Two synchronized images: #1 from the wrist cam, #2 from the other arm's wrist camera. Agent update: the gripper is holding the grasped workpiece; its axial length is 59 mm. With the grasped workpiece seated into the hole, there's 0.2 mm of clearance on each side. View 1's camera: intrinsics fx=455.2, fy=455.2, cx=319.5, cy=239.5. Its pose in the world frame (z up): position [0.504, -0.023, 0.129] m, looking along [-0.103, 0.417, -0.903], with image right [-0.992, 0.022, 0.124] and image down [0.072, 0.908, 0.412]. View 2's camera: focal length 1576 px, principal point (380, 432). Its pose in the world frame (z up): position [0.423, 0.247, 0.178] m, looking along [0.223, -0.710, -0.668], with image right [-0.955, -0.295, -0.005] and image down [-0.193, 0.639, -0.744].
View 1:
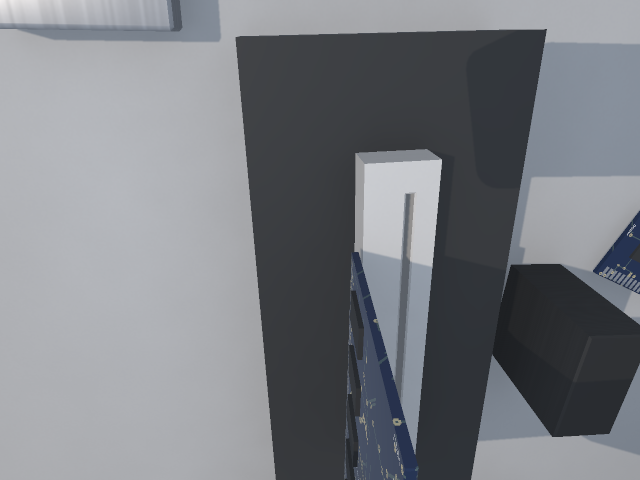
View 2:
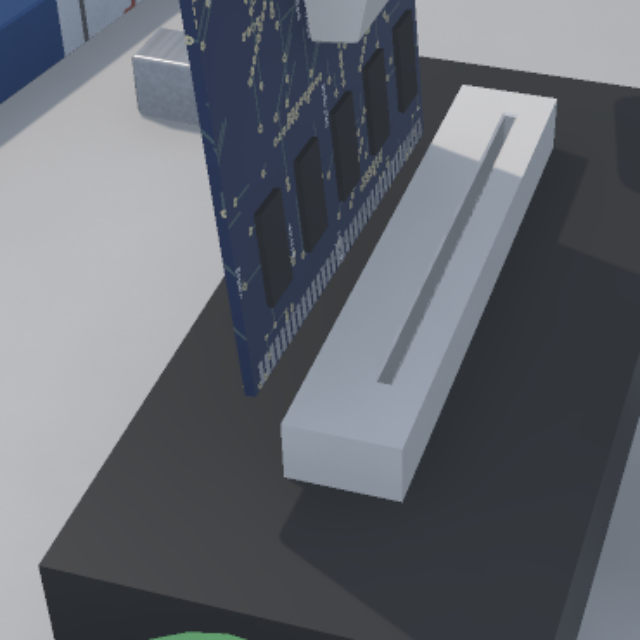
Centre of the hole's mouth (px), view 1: (401, 332)
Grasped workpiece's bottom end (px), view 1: (350, 382)
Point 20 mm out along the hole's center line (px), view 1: (428, 387)
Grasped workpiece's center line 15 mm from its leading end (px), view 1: (356, 425)
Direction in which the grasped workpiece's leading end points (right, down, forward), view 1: [-0.04, -0.39, 0.92]
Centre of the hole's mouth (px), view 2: (453, 233)
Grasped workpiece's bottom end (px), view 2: (344, 250)
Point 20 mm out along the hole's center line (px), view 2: (457, 121)
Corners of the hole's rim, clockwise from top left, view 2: (503, 117), (514, 118), (392, 377), (379, 374)
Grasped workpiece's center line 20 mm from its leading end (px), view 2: (331, 133)
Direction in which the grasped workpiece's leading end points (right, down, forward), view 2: [0.08, 0.78, 0.62]
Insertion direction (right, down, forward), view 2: [0.00, 0.74, 0.67]
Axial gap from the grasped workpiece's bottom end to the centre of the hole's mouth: 0.23 cm
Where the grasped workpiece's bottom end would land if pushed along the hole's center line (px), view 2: (344, 263)
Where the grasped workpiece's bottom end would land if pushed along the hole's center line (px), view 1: (348, 376)
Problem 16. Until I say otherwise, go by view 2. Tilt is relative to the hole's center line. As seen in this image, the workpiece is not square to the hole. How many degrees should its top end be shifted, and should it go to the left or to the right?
4 degrees, to the right
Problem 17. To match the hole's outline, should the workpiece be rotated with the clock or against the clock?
against
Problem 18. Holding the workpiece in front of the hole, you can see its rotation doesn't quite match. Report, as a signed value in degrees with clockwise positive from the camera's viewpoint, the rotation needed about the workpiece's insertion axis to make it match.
-2 degrees
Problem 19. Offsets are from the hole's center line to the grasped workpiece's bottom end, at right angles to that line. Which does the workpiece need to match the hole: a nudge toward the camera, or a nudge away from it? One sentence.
It needs a nudge away from the camera.
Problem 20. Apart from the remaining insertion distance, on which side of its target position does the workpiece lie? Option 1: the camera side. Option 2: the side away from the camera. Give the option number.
1
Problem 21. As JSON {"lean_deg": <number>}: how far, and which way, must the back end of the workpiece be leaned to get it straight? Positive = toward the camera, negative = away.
{"lean_deg": 3}
